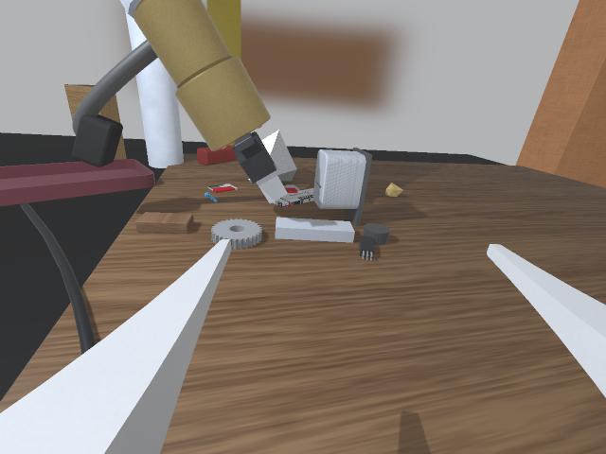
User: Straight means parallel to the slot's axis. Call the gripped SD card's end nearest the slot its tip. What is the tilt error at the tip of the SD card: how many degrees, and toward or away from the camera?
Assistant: 5.0° away from the camera
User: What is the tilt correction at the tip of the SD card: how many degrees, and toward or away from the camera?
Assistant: 5.0° toward the camera
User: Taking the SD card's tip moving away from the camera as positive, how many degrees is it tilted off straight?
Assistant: 5.0°
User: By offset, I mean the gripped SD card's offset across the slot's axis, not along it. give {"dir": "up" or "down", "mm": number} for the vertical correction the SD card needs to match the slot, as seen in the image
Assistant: {"dir": "up", "mm": 5.2}
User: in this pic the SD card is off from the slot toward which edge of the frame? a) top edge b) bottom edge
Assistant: b
